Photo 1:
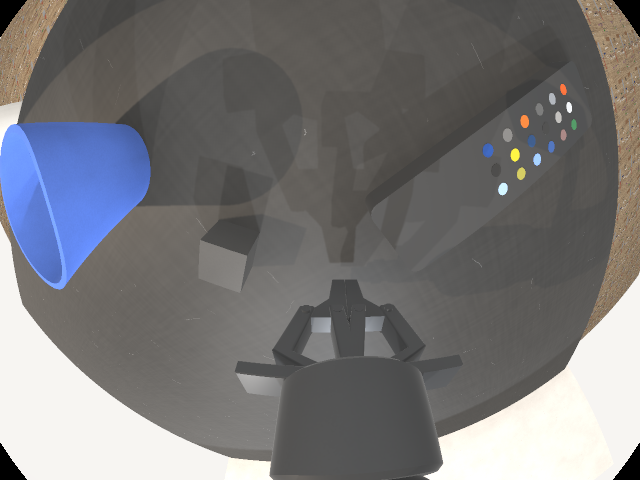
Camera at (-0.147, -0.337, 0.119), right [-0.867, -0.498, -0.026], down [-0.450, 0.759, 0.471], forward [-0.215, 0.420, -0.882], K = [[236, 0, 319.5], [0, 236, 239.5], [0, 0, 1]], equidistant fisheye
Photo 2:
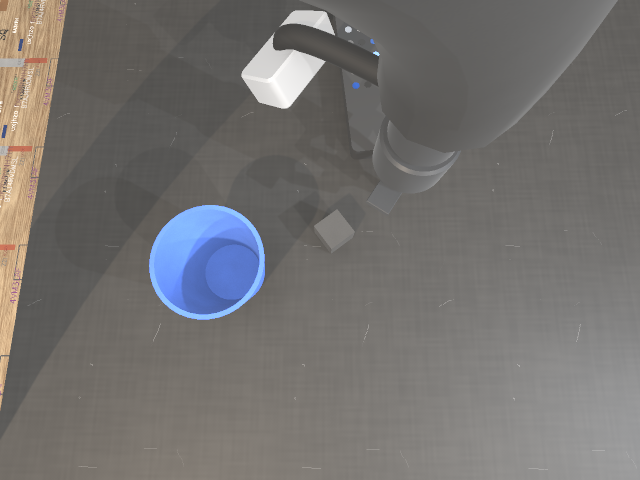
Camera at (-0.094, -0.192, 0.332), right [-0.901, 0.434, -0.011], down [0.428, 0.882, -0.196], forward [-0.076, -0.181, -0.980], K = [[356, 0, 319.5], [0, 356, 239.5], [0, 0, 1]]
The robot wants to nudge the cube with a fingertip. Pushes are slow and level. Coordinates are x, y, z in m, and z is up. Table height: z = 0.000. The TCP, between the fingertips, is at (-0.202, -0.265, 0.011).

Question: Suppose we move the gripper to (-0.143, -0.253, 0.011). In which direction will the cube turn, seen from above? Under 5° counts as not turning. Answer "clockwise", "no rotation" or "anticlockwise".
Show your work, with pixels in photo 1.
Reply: The push goes from (344, 286) to (245, 259).
In photo 1, it goes mostly left.
The center of mass is at (228, 255).
The push's line passes through the center of mass.
Pushing left, through the center of mass, slides it with almost no turn.
Answer: no rotation
